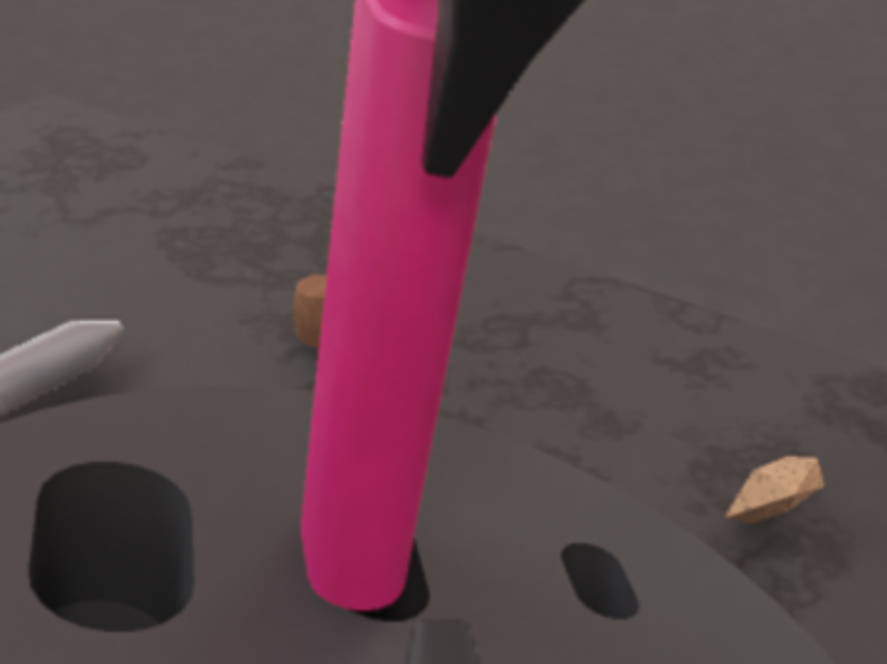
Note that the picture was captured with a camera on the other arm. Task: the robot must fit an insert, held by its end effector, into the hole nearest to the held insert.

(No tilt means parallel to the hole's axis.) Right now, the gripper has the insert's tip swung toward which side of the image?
Right
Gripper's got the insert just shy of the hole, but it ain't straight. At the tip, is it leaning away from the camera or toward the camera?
Away
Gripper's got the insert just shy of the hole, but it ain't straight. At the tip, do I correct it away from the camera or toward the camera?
Toward
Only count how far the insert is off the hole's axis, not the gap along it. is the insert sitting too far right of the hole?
no
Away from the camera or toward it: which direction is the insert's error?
Toward the camera.
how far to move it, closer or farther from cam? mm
farther, 2.3 mm
